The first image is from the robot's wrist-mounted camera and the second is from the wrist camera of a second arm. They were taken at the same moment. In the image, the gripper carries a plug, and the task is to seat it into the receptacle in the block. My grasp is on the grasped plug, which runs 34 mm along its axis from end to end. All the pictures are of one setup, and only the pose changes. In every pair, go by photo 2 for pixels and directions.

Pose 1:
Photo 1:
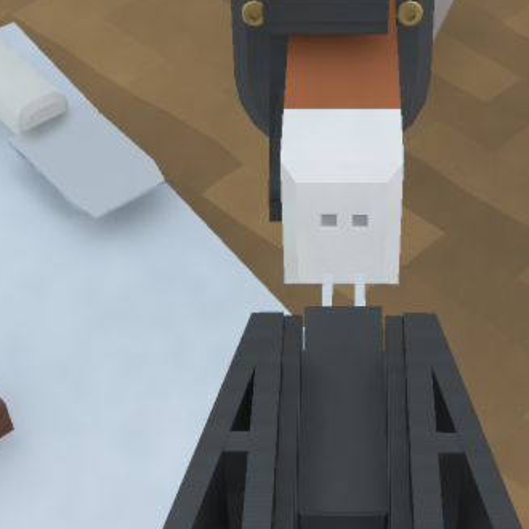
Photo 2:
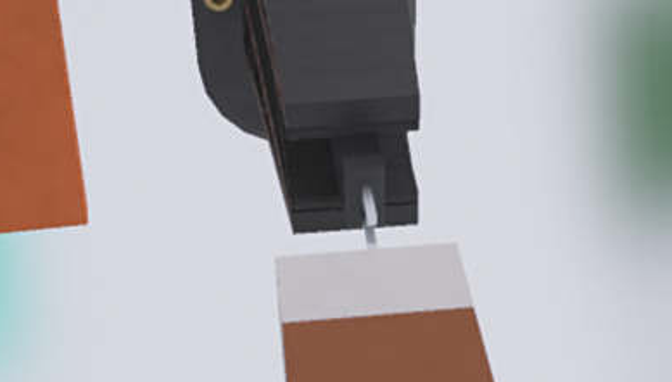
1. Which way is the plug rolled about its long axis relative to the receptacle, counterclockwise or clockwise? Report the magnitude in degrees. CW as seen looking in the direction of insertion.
0.0°
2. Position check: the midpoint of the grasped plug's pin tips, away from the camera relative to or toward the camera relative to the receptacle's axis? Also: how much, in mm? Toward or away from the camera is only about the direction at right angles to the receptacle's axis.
0.0 mm
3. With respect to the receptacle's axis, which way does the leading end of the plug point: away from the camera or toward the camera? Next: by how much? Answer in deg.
0.0°
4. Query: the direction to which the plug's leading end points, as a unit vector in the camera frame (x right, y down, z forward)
[0.13, 0.69, -0.72]
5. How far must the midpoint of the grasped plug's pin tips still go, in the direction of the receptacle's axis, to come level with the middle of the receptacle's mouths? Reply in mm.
9.7 mm

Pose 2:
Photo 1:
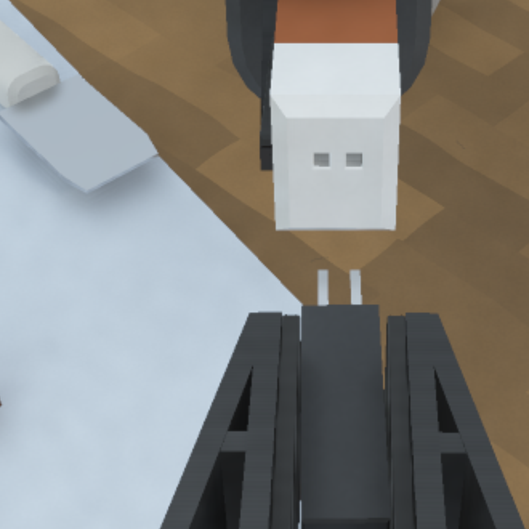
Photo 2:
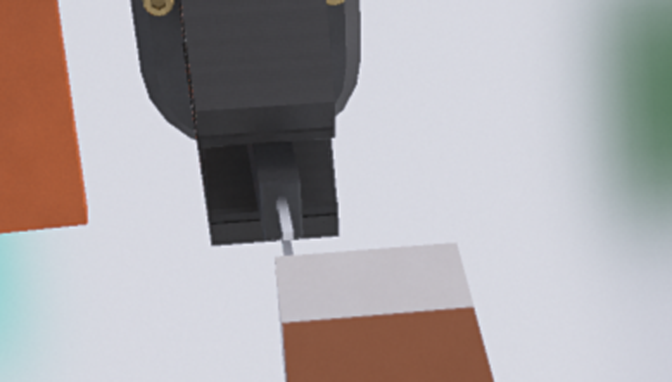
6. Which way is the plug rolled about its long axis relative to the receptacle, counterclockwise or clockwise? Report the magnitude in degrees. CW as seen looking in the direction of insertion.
0.0°
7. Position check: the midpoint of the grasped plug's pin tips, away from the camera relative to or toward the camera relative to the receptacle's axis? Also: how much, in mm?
1.1 mm toward
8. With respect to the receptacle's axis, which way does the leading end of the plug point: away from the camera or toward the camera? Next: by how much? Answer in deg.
1.5° away
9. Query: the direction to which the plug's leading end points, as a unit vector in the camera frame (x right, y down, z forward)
[0.17, 0.70, -0.70]
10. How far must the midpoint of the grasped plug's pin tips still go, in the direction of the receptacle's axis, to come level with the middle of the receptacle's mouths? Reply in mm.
7.9 mm
